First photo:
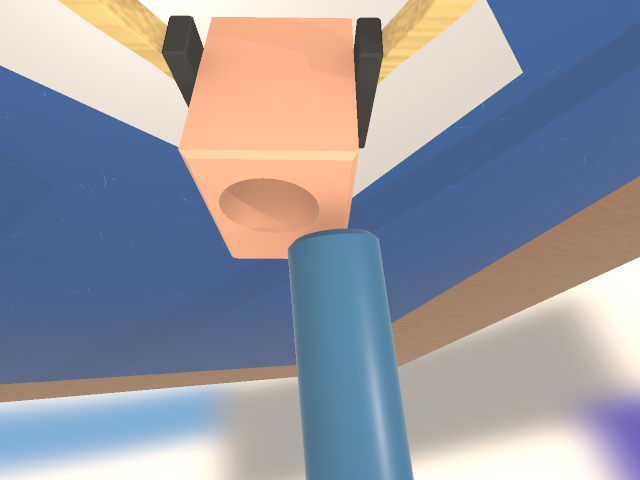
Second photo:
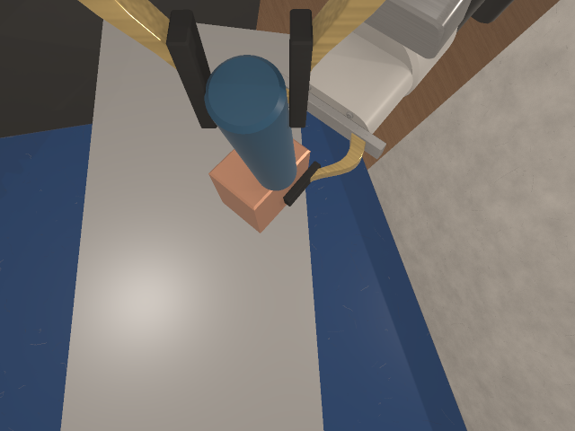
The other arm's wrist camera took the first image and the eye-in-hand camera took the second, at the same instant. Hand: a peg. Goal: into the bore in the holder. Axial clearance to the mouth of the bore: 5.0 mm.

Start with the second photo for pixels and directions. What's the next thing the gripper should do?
Tilt the peg's rear end 5 degrees right and 14 degrees away from the camera, pivoting on its tip. Shift the peg 6.0 mm left and 14.8 mm away from the camera. Then guide it straight in.
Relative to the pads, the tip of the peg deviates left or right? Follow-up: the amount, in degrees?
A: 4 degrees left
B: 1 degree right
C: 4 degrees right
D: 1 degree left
C
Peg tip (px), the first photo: (332, 239)
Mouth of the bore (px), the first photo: (269, 208)
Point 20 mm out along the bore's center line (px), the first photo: (262, 289)
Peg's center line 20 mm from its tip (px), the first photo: (341, 324)
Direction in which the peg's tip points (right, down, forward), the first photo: [-0.10, -0.96, 0.25]
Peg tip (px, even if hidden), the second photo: (276, 171)
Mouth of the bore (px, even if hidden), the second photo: (263, 152)
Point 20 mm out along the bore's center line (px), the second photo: (260, 132)
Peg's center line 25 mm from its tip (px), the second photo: (271, 158)
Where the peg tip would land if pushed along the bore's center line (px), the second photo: (276, 175)
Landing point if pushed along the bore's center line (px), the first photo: (332, 222)
